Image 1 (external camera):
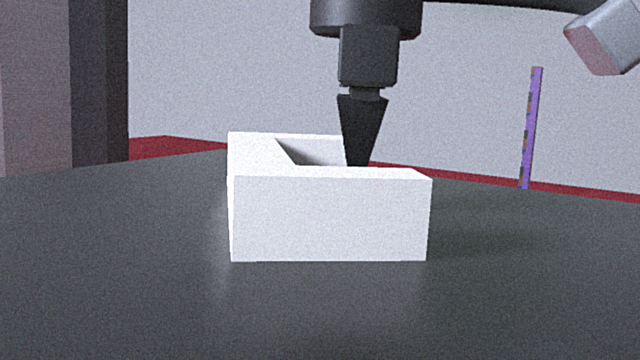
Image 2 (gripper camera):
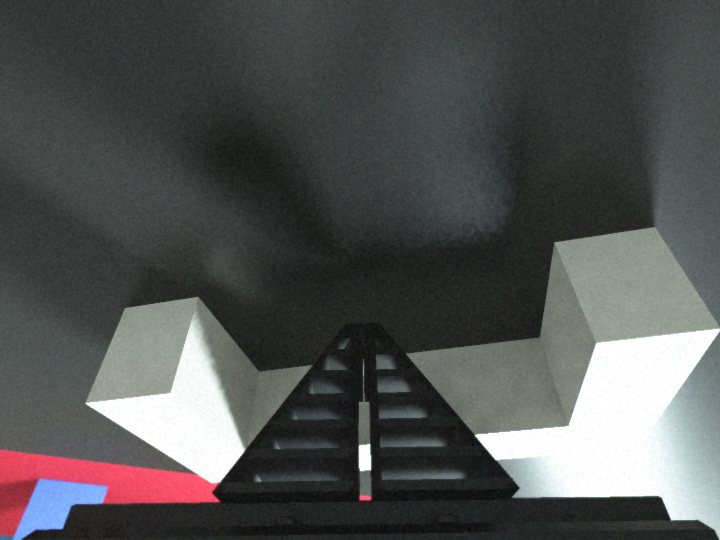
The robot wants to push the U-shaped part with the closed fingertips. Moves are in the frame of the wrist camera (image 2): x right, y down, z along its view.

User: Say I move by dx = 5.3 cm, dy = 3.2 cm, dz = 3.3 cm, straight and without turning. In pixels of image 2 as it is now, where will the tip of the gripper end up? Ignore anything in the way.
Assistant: [501, 398]

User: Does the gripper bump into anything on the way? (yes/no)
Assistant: yes

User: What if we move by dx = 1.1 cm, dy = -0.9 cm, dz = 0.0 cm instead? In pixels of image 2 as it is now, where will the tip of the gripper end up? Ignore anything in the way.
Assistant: [396, 300]
